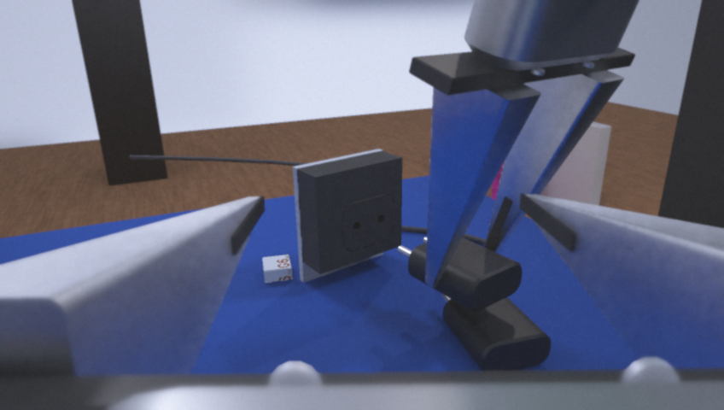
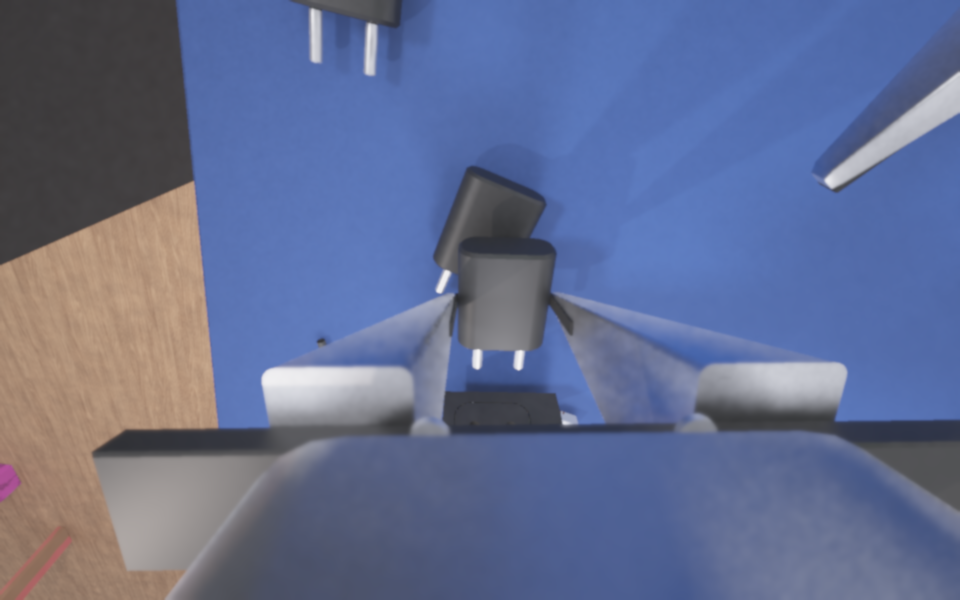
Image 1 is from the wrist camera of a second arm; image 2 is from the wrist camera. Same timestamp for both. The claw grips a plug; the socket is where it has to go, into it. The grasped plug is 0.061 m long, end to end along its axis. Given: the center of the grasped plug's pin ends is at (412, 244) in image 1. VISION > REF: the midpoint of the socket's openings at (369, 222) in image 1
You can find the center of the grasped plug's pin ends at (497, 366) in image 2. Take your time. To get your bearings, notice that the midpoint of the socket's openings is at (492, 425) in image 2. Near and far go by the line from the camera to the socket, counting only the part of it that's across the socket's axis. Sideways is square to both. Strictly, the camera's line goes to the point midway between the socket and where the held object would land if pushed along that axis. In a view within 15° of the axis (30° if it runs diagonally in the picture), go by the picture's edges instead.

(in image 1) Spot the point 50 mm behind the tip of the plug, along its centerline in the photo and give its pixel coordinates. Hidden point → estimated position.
(480, 278)
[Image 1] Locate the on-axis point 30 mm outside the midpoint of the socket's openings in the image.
(400, 238)
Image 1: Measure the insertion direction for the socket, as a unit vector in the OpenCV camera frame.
[-0.59, -0.28, 0.76]
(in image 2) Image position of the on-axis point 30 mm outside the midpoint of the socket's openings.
(496, 383)
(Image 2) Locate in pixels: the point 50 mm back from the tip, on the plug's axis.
(505, 270)
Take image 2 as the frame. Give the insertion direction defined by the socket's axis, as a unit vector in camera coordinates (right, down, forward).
[-0.04, 0.85, 0.53]
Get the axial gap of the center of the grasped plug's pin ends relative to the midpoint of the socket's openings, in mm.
41 mm
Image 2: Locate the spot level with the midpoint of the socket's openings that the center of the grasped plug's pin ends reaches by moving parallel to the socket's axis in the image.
(492, 425)
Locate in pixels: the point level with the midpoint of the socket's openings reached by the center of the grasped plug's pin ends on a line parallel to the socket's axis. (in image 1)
(369, 222)
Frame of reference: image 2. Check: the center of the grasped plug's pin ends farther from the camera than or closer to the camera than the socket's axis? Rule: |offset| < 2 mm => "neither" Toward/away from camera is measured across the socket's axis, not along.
neither
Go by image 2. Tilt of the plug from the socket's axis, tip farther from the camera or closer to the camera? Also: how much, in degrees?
0 degrees
